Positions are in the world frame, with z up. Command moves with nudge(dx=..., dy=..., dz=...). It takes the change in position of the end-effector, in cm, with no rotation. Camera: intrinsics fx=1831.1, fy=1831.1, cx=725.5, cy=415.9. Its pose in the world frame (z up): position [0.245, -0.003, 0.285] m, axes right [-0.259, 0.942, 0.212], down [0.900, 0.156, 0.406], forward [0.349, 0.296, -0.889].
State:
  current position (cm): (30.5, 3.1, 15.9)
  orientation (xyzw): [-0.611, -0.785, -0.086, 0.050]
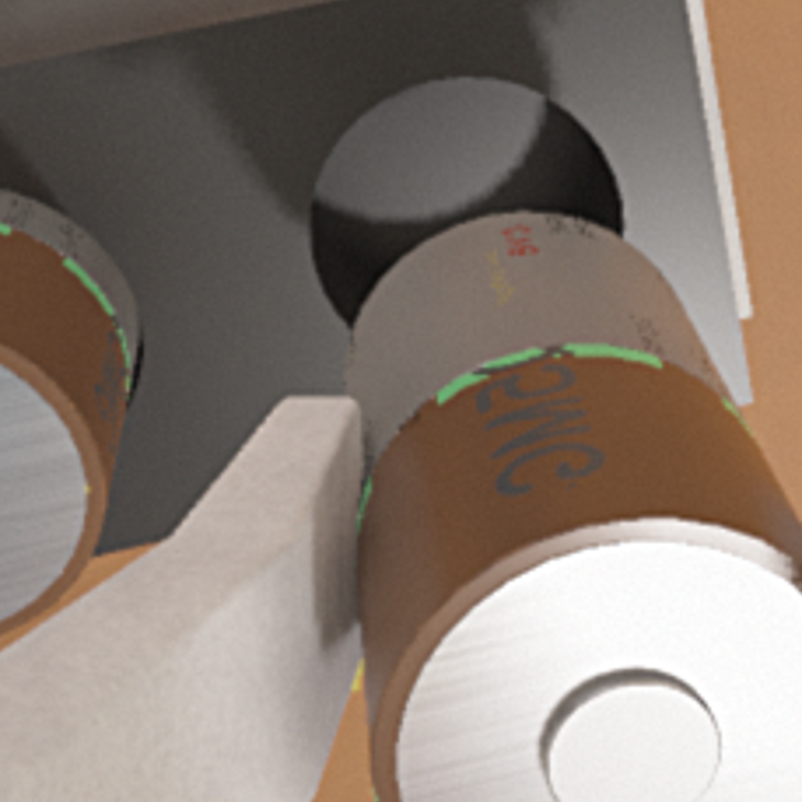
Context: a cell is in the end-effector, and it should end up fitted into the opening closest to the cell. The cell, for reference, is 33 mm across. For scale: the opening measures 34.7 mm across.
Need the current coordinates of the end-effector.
(30.5, 3.1, 15.9)

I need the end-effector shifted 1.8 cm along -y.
nudge(dx=0.0, dy=-1.8, dz=0.0)
